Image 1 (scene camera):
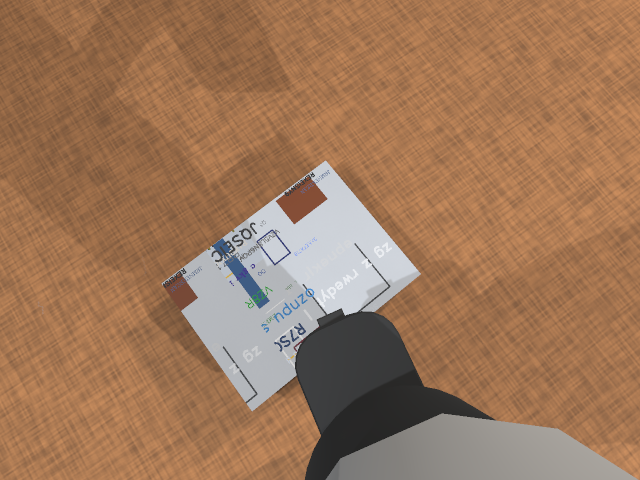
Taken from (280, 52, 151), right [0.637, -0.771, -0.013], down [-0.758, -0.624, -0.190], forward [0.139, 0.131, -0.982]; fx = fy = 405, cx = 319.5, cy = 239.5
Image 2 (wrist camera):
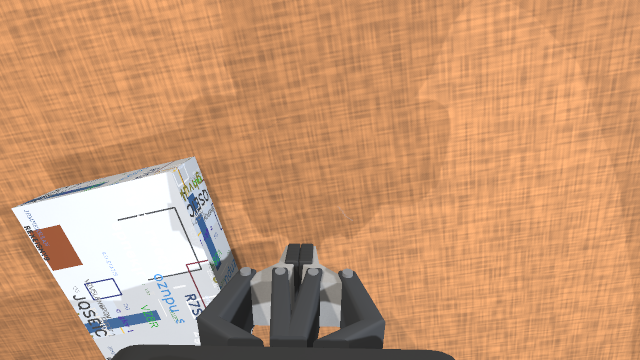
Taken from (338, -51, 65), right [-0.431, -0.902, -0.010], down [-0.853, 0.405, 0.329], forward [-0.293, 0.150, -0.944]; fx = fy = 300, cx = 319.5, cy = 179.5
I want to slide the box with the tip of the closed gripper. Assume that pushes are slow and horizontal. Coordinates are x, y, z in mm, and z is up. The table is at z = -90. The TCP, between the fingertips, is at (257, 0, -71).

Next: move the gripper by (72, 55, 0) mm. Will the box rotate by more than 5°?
Yes.

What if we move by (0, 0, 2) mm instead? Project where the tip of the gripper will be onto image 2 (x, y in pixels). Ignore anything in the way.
(300, 267)

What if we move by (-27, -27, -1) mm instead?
(367, 283)
